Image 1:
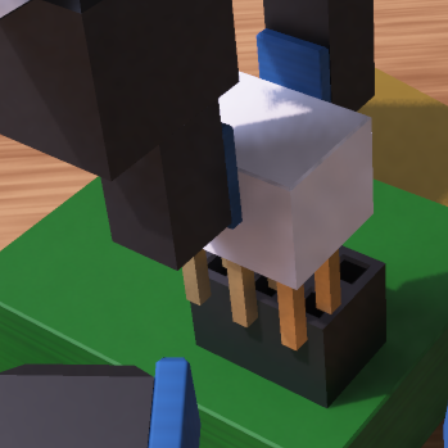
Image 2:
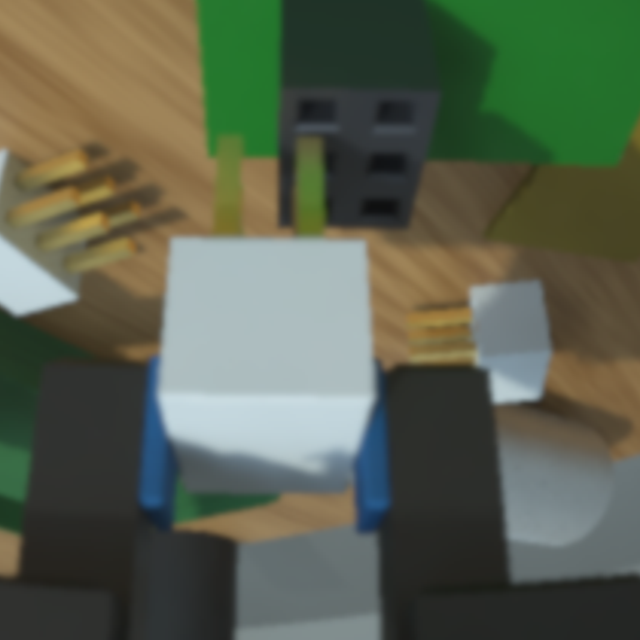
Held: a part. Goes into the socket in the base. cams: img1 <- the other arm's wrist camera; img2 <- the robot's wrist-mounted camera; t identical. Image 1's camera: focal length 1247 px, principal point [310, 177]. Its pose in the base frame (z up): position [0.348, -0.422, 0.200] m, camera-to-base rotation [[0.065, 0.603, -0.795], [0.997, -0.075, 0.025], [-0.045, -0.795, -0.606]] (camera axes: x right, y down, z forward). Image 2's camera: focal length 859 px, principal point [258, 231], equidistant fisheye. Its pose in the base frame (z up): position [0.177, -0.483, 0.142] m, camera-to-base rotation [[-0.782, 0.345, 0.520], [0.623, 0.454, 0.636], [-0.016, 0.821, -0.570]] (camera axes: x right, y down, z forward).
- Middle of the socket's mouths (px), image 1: [285, 265]
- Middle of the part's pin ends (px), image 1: [263, 301]
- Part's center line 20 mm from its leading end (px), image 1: [252, 185]
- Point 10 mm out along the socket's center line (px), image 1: [280, 210]
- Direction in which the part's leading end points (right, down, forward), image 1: [0.04, 0.79, 0.61]
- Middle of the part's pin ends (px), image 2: [269, 191]
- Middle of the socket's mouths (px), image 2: [351, 166]
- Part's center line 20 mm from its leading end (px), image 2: [266, 356]
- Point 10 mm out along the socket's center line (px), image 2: [356, 243]
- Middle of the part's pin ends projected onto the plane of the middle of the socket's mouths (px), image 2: [269, 181]
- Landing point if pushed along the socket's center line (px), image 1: [264, 309]
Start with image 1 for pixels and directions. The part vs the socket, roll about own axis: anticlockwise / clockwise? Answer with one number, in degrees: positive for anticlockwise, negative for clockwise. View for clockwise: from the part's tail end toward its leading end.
0.0
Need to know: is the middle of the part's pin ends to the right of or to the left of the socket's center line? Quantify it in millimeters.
3 mm left
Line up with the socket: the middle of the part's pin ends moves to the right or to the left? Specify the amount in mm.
3 mm right
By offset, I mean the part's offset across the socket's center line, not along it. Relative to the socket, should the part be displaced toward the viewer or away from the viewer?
Away from the viewer
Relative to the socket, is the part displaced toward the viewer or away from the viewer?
Toward the viewer
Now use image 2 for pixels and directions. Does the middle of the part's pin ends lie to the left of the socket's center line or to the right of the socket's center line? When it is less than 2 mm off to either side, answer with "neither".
Left
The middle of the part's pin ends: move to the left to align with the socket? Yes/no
No
